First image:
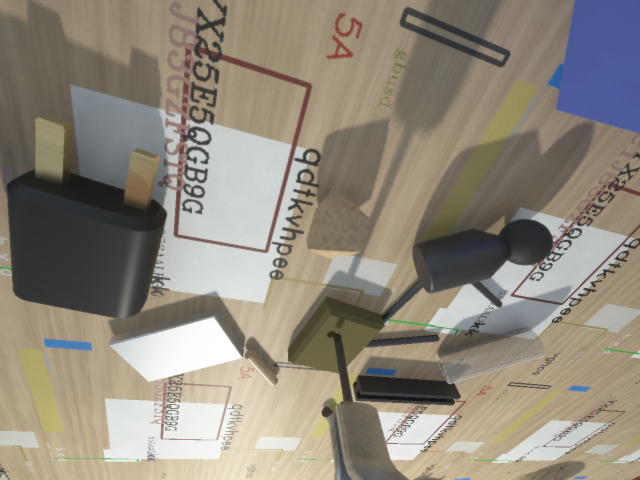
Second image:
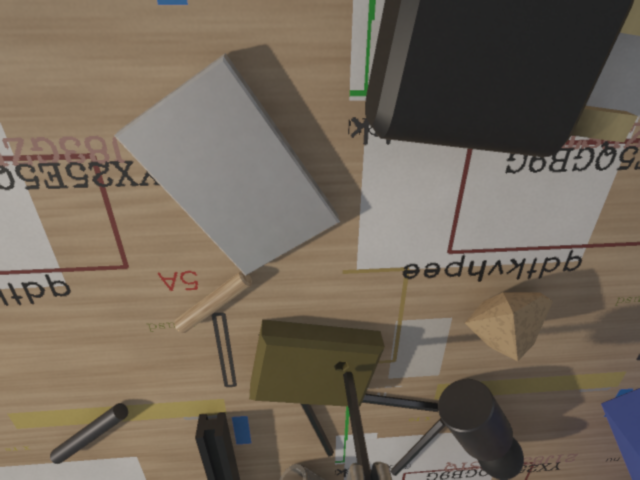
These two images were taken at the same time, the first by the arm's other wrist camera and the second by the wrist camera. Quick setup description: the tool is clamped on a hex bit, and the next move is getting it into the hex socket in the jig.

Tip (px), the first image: [337, 335]
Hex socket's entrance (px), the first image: [331, 334]
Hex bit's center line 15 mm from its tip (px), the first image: [342, 365]
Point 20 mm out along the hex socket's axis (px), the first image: [338, 374]
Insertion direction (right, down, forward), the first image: [-0.11, -0.56, 0.82]
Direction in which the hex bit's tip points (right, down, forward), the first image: [-0.09, -0.56, 0.83]
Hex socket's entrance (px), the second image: [341, 366]
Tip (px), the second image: [348, 374]
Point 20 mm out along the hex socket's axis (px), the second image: [349, 421]
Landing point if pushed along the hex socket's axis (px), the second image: [347, 369]
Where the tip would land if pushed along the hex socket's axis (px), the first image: [336, 331]

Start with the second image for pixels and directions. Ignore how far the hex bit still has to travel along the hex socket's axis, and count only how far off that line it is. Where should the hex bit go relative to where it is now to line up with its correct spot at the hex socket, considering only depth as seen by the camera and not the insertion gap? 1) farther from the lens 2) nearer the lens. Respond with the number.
2

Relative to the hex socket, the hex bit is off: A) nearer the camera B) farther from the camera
B

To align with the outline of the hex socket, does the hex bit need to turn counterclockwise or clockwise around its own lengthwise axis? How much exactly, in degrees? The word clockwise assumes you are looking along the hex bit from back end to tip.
Unclear from this view: probably between 19° clockwise and 13° counterclockwise. I'd look again from closer, or from another side.

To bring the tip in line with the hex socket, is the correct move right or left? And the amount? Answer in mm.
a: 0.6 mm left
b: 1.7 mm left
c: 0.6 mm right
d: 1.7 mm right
b

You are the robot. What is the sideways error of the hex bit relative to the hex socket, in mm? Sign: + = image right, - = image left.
+1.7 mm
